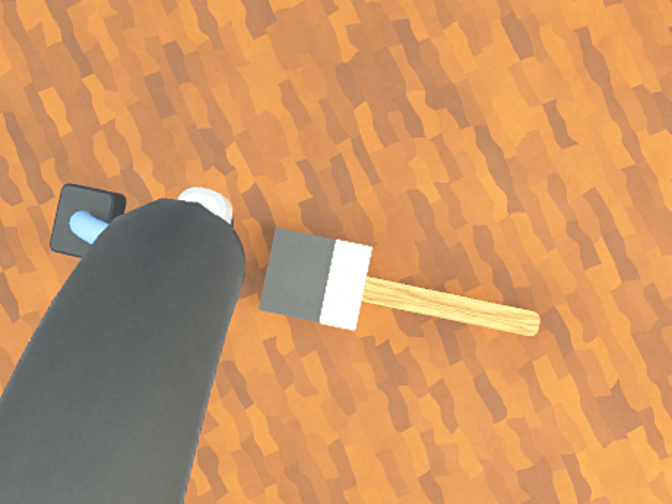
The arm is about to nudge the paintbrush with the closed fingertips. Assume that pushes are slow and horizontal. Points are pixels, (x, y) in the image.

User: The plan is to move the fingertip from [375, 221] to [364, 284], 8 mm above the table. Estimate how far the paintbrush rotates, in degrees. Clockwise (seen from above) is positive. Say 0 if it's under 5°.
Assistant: 0
